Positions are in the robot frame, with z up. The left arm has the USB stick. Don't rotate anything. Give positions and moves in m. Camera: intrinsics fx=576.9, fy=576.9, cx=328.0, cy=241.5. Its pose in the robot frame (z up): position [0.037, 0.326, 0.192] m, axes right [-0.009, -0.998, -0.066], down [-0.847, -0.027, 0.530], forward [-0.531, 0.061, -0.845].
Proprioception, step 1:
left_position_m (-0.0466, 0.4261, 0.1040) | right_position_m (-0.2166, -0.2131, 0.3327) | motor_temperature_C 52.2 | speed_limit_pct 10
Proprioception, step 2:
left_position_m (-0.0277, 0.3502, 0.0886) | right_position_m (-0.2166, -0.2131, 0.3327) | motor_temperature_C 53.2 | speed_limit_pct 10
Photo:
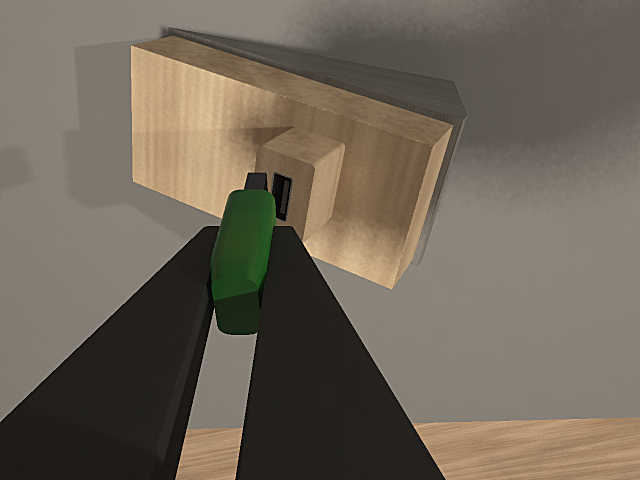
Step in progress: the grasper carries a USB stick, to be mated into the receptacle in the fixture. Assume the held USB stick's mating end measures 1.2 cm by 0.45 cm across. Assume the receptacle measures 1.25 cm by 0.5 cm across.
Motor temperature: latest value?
53.2 C
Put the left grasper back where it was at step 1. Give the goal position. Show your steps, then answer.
Now at (-0.0277, 0.3502, 0.0886)
Move by (-0.0189, 0.0759, 0.0154)
x: -0.0277 - 0.0189 = -0.0466
y: 0.3502 + 0.0759 = 0.4261
z: 0.0886 + 0.0154 = 0.1040
So: (-0.0466, 0.4261, 0.1040)
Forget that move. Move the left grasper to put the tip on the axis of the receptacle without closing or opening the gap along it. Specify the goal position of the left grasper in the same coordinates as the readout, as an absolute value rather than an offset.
(-0.0328, 0.3506, 0.0888)
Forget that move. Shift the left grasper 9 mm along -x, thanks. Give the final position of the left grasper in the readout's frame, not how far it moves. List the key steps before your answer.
Now at (-0.0277, 0.3502, 0.0886)
Move by (-0.0090, 0.0000, 0.0000)
x: -0.0277 - 0.0090 = -0.0367
y: 0.3502 + 0.0000 = 0.3502
z: 0.0886 + 0.0000 = 0.0886
So: (-0.0367, 0.3502, 0.0886)
